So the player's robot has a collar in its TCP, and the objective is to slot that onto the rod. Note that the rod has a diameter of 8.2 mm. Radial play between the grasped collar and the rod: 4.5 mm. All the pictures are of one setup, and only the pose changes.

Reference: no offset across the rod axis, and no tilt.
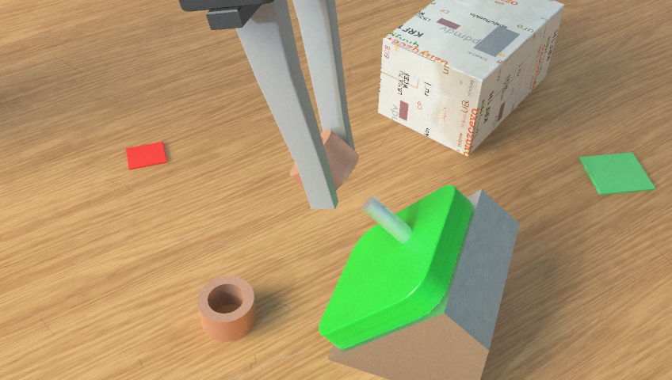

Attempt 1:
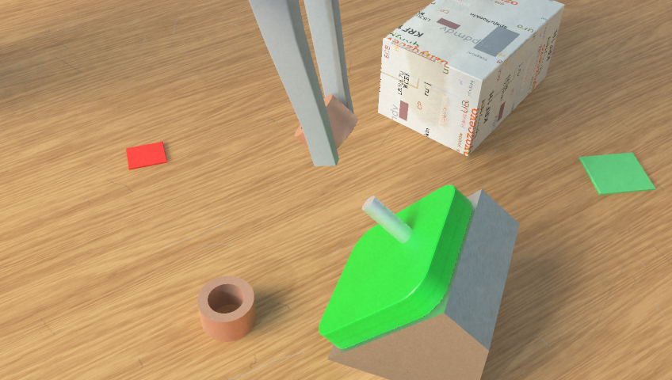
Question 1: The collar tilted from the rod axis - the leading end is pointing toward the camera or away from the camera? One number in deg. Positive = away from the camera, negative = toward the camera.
0
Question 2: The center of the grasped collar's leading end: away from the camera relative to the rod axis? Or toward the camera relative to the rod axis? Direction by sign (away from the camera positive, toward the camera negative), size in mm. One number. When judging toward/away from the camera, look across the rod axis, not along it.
31.8
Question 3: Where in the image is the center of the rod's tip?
(368, 202)
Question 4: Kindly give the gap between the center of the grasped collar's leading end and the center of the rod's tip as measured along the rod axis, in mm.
22.7 mm

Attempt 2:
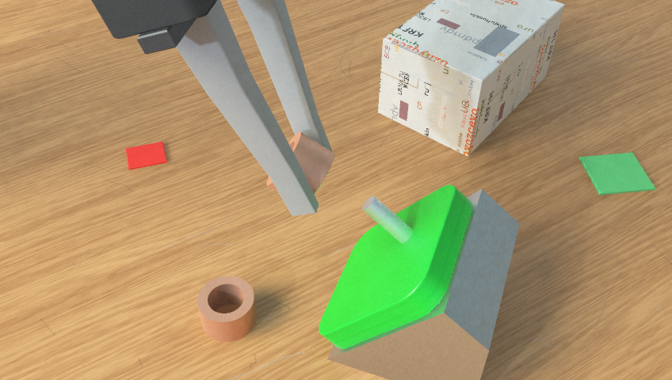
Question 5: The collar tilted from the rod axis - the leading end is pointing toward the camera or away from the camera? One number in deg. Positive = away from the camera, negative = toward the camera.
-1
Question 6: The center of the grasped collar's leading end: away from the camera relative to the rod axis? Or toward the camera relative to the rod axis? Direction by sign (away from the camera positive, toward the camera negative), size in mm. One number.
-7.0
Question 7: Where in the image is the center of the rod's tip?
(368, 202)
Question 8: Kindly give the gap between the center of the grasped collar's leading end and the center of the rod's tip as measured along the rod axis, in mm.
26.7 mm

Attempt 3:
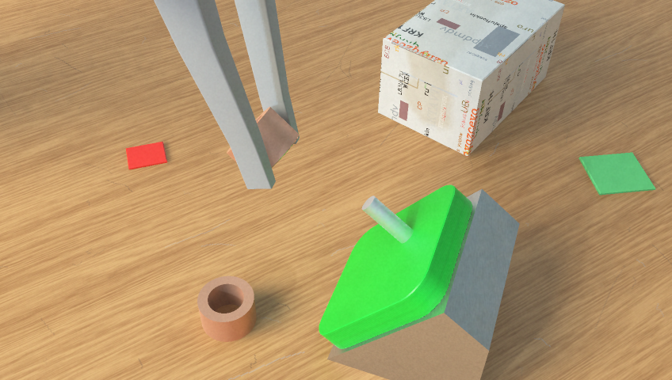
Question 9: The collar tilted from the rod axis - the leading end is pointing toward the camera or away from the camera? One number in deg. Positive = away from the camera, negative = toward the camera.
-3
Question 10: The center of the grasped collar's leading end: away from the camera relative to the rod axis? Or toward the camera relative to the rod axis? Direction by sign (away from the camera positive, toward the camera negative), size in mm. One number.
-5.1
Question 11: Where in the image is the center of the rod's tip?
(368, 202)
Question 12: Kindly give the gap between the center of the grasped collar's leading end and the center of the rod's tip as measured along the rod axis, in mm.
45.5 mm

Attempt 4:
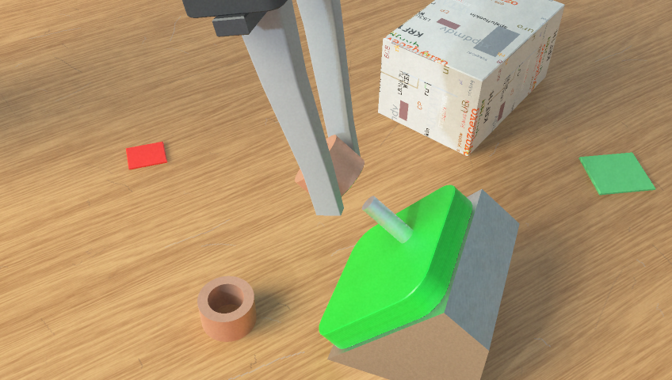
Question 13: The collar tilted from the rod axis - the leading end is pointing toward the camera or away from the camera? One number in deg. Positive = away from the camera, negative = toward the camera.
0
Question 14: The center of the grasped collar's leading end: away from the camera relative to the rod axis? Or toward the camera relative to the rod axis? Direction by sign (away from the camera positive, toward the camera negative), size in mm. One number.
-3.4
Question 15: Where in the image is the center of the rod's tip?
(368, 202)
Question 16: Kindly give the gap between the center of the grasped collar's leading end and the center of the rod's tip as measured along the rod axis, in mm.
15.5 mm

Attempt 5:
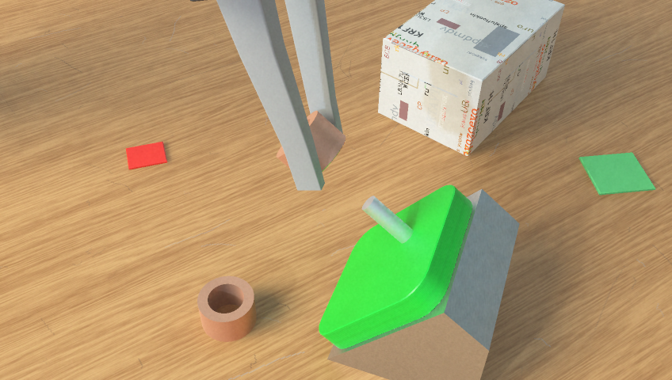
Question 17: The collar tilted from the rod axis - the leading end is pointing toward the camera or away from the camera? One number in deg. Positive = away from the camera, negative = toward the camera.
0
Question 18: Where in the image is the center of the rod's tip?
(368, 202)
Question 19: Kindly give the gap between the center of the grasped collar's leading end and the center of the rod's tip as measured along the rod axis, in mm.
27.9 mm

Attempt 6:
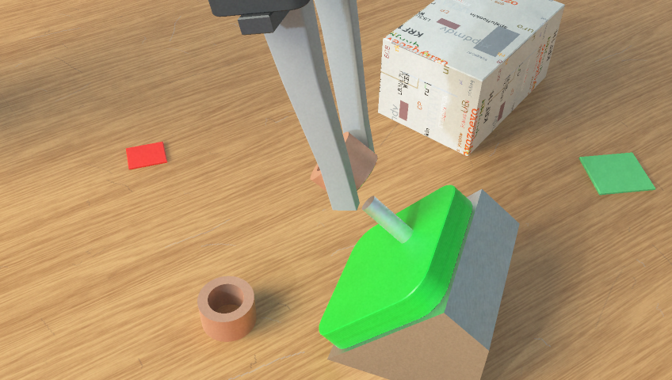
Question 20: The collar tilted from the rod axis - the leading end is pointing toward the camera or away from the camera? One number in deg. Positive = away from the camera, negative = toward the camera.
-2
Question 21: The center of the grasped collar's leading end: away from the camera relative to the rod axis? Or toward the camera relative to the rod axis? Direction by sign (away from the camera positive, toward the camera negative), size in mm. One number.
2.0
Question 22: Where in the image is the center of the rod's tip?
(368, 202)
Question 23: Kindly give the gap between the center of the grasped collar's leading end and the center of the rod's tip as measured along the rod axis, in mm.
10.3 mm

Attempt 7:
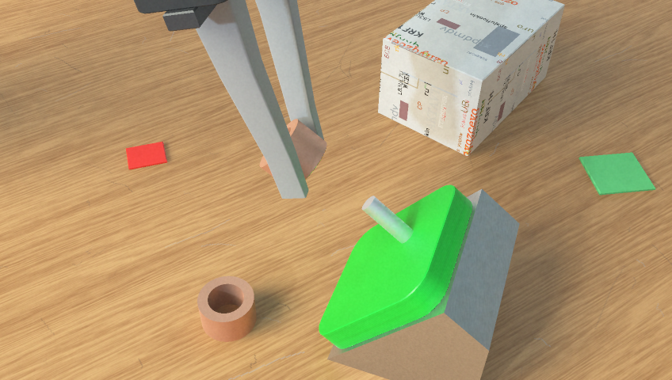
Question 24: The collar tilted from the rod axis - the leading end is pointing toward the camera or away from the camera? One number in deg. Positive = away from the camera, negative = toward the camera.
2
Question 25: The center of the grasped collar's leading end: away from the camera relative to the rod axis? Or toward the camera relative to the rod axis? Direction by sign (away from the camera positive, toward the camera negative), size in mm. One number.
7.2
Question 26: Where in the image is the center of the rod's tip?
(368, 202)
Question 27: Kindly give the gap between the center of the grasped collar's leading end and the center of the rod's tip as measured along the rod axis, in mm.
30.5 mm
